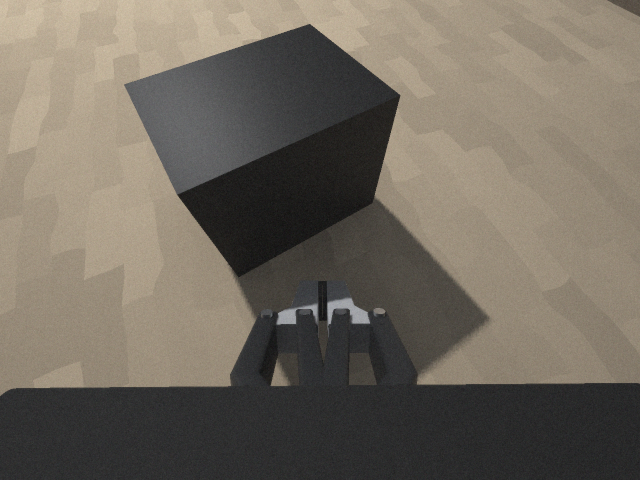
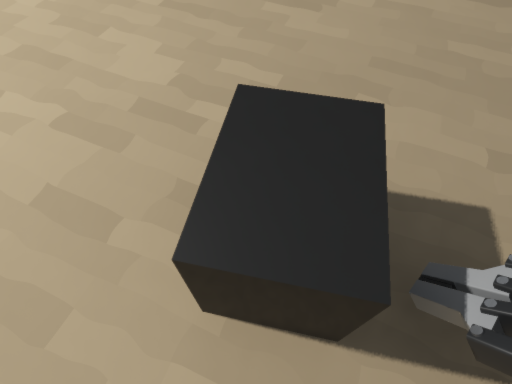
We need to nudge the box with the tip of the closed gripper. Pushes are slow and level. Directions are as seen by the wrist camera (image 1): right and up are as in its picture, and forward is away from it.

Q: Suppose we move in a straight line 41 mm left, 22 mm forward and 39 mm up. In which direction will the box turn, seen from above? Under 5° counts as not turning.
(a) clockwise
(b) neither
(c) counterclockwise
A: a

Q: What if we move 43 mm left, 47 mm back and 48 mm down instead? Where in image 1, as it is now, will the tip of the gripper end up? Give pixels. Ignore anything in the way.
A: (203, 452)
